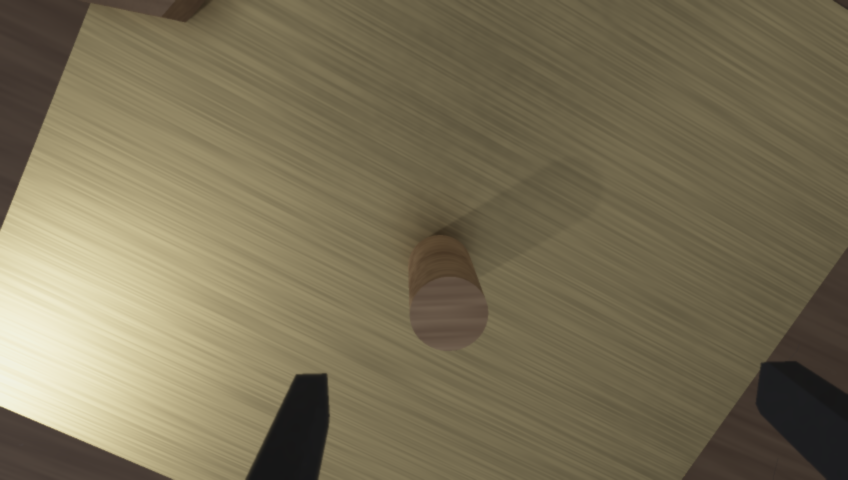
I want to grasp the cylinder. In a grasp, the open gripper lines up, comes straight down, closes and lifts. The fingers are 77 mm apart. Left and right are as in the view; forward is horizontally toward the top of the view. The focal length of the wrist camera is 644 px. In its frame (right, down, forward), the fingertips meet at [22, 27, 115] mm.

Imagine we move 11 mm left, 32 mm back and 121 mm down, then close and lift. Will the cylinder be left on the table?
No.
